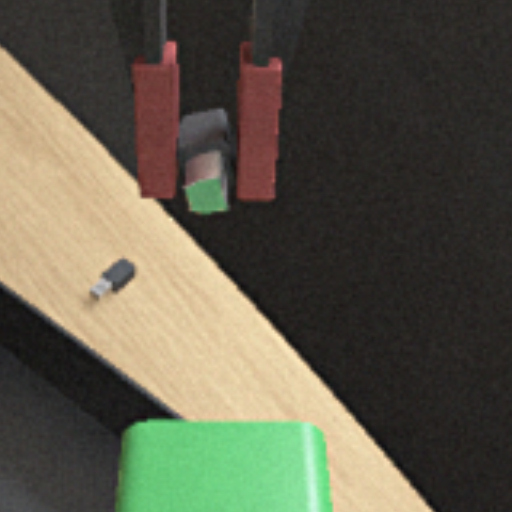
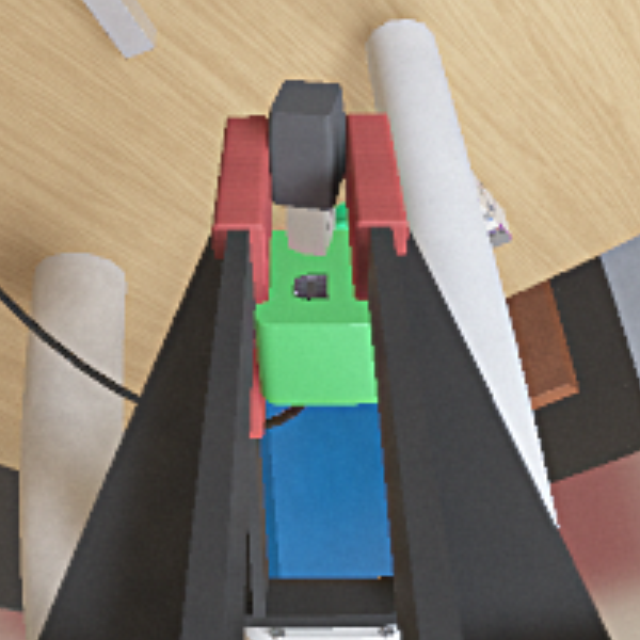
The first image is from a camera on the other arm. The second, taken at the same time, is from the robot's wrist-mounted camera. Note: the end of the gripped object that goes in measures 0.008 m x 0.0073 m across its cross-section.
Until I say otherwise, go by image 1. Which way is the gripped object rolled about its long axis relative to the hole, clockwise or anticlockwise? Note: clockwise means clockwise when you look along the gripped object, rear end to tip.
Clockwise
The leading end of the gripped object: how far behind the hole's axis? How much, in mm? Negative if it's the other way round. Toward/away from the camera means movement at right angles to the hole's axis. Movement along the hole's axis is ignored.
-33.7
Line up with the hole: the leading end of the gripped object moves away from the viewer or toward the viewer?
Away
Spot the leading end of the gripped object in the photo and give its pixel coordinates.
(205, 196)
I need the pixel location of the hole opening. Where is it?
(200, 469)
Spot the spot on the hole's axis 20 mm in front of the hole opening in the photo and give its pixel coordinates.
(202, 396)
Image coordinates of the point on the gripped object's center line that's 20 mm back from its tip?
(207, 153)
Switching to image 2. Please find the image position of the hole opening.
(311, 286)
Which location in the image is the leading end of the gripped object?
(310, 241)
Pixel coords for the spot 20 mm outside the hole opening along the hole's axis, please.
(309, 224)
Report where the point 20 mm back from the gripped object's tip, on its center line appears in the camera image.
(307, 151)
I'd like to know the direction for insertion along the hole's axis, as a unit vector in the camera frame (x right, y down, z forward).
[0.01, 0.85, 0.53]
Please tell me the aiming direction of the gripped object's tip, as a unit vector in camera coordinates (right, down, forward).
[0.02, 0.85, 0.53]
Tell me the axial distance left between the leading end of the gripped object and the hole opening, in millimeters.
43.3
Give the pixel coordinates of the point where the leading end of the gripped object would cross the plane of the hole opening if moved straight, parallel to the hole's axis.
(314, 390)
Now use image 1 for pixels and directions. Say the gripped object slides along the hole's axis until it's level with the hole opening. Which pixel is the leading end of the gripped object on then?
(201, 331)
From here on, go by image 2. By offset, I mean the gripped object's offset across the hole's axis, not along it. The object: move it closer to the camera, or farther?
Farther
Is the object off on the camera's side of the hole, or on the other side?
the camera's side
